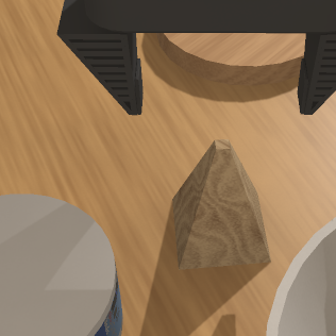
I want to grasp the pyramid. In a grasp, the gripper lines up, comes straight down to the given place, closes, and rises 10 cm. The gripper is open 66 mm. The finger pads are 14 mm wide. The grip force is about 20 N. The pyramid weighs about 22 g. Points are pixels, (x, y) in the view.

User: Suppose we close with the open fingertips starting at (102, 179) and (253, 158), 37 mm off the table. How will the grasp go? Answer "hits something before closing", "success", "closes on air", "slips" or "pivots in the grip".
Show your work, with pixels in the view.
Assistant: Way in: clear.
The fingers overlap it by 19 mm from their tips.
Width at the pads: 17 mm
Once gripped, the pads press on it about 20° from head-on.
Weight: about 22 g
Center of mass: (220, 207), 5 mm horizontally from the middle of where it's gripped
The pads can hold that.
Answer: success
